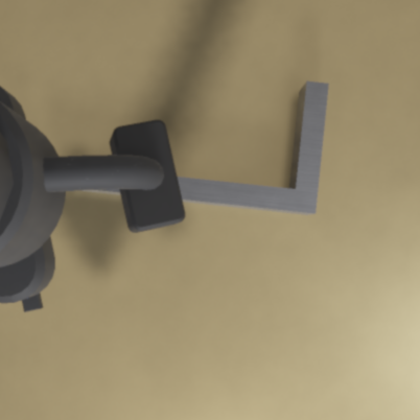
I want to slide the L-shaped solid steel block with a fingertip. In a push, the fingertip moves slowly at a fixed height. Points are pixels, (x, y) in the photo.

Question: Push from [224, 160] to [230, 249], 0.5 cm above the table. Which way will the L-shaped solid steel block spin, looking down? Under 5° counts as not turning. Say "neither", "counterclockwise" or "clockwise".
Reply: neither
